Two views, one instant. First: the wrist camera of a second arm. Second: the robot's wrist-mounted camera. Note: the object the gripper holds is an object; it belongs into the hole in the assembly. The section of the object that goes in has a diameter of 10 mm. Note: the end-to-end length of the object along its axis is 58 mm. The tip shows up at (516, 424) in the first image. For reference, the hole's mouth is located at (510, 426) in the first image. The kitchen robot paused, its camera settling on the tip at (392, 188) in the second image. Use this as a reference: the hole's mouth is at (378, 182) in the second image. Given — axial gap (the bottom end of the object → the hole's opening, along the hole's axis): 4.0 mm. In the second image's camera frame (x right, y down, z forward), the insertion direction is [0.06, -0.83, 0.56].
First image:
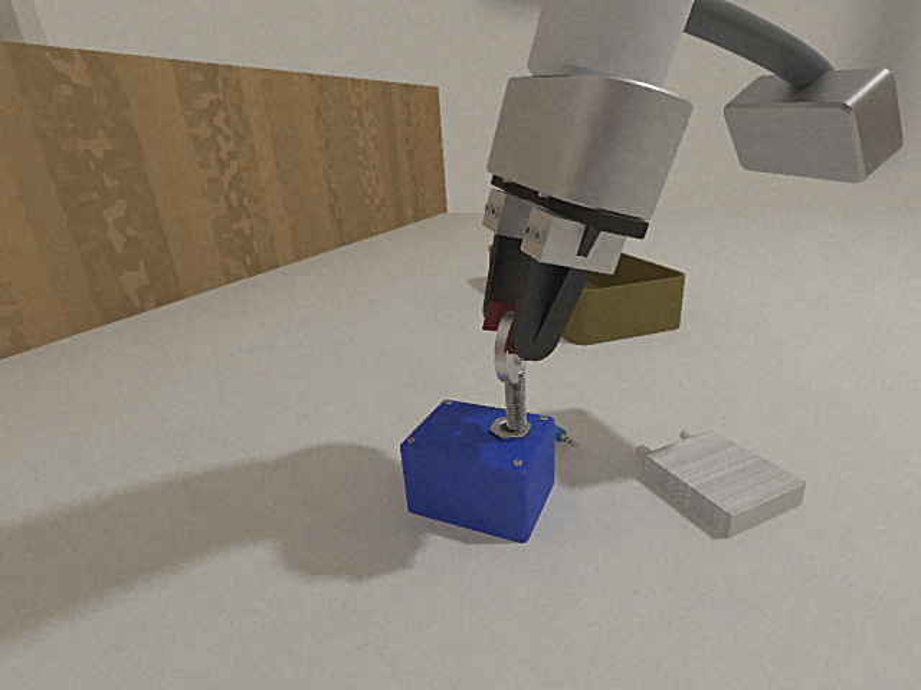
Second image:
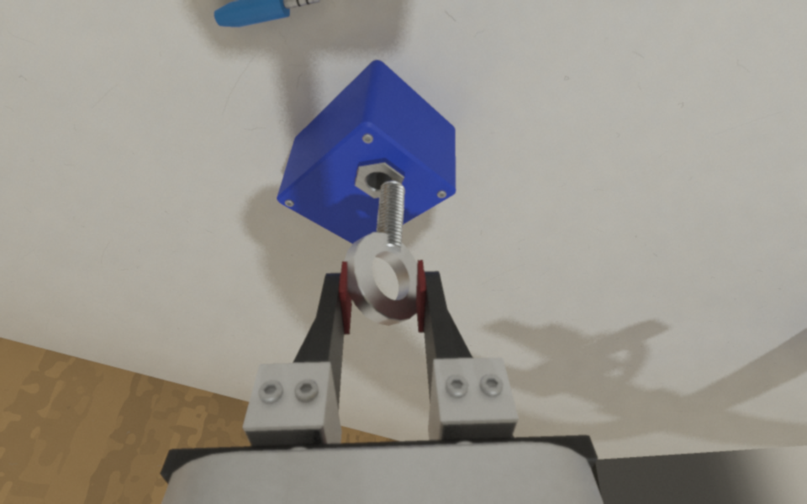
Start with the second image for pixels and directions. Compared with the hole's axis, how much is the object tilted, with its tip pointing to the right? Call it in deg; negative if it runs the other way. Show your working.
Tip at (392, 188)
50 mm back along its center line: (384, 299)
If it were straight, that would be at (381, 298)
The difference has a component of 2.8 px to the right
At about 2.94 px/mm, that's 2.8 / 2.94 = 1.0 mm
Its tail end leans asin(1.0 / 50) = 1° that way, so its tip points to the left
=> -1
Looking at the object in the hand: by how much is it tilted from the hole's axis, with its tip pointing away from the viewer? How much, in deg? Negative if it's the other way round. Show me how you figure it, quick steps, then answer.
If it were straight, the object would be seen about 48° from end-on
It's seen about 49° from end-on
Its tail end leans 49 - 48 = 1° away from the viewer, so its tip points toward the viewer
=> -1
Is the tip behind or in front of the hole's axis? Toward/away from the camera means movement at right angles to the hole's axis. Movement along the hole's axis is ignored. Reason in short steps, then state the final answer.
The second image: tip at (392, 188), hole at (378, 182)
The first image: tip at (516, 424), hole at (510, 426)
Let g be the gap along the axis, d the offset away from the second image's camera, and s the offset to the right in the second image
s ≈ 5.9 mm
In the second image it looks 1.9 mm out along the axis: 0.73 g + 0.68 d - 0.02 s = 1.9
In the first image it looks 3.1 mm across the axis (right is positive): -0.95 d + 0.3 s = 3.1
Solving: g = 4.1 mm, d = -1.4 mm
=> In front
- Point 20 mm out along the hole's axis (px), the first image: (509, 390)
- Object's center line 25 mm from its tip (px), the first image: (514, 379)
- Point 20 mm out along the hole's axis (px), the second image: (374, 220)
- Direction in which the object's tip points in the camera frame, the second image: [0.04, -0.84, 0.54]
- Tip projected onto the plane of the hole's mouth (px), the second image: (393, 181)
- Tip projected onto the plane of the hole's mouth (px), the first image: (516, 431)
